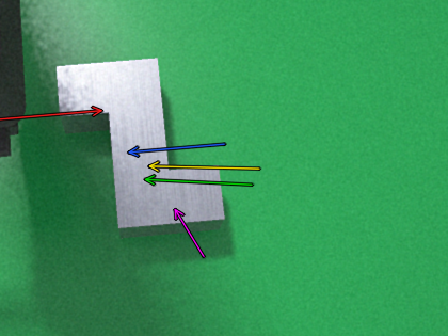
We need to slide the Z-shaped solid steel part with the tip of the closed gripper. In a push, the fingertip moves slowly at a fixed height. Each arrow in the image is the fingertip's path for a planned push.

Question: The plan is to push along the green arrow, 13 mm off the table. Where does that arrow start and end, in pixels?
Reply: From (252, 184) to (145, 179)

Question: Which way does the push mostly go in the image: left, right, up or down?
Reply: left

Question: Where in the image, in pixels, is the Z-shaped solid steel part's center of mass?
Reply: (138, 149)

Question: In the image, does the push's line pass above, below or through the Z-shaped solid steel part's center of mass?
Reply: Below it

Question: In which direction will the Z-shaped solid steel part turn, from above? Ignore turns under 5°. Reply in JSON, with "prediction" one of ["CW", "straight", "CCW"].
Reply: {"prediction": "CW"}
